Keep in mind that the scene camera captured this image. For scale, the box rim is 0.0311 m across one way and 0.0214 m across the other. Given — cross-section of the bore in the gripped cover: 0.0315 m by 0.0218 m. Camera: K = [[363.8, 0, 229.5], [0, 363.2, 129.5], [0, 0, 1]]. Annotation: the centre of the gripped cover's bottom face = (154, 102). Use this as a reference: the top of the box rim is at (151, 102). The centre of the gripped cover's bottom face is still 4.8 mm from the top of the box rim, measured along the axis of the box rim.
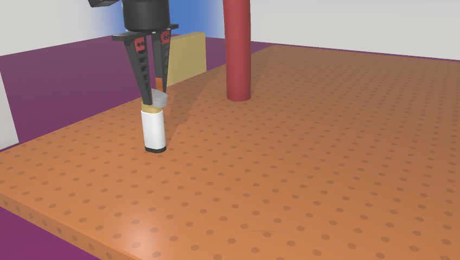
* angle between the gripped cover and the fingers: 14.4 deg
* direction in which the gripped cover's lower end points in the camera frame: [-0.23, 0.86, 0.45]
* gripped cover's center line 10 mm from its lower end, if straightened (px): (154, 96)
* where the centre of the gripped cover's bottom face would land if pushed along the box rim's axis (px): (155, 105)

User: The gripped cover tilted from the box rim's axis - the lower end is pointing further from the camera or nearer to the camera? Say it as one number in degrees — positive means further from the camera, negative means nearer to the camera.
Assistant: 7.1

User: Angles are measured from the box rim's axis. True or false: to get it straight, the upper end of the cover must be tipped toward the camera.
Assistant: False

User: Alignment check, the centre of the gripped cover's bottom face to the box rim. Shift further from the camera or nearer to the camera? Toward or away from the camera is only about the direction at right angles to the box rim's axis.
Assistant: further

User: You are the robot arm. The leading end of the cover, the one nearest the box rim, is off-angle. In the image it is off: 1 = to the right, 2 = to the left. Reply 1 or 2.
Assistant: 2
